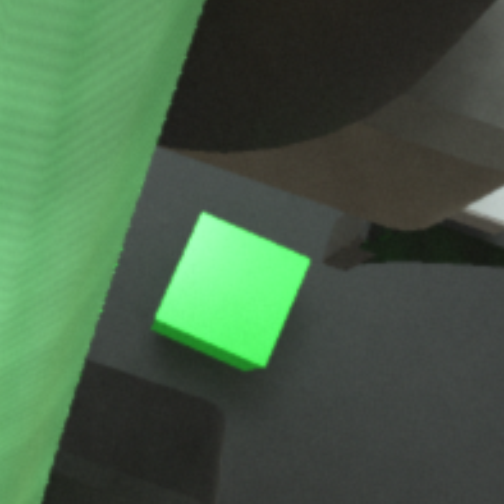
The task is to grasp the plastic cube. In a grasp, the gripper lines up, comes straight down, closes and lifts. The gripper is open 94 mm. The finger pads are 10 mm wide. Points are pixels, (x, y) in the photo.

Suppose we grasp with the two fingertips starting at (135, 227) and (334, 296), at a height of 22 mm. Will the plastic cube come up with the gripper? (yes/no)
yes
